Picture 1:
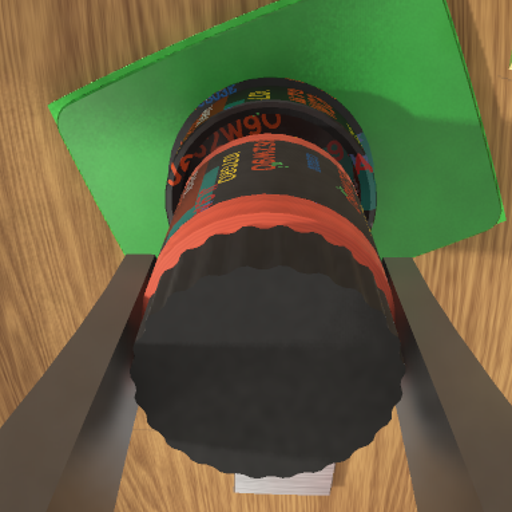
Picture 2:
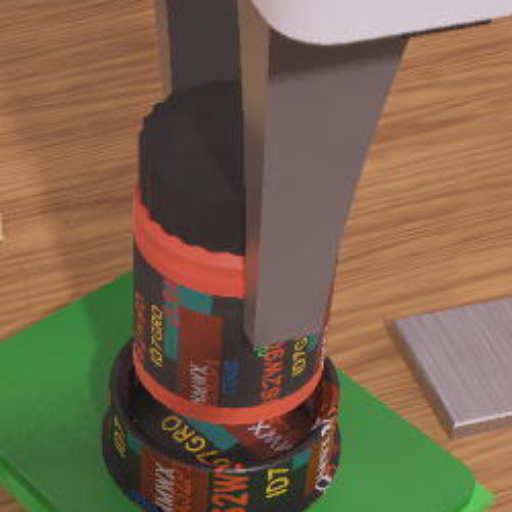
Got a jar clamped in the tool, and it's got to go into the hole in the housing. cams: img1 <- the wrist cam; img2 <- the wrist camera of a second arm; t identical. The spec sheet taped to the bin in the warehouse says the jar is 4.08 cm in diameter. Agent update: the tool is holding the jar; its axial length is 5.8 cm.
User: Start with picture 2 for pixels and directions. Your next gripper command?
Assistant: It's lined up and straight, so push it straight in.
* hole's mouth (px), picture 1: (270, 205)
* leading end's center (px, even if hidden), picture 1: (269, 218)
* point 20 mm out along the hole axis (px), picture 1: (270, 242)
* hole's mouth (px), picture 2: (224, 383)
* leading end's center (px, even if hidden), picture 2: (228, 361)
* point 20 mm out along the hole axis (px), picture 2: (229, 316)
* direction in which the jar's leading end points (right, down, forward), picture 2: [-0.04, 0.69, 0.72]
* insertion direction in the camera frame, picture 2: [-0.04, 0.69, 0.72]
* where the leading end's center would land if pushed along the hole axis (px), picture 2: (226, 383)
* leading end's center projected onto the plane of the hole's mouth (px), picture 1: (269, 206)
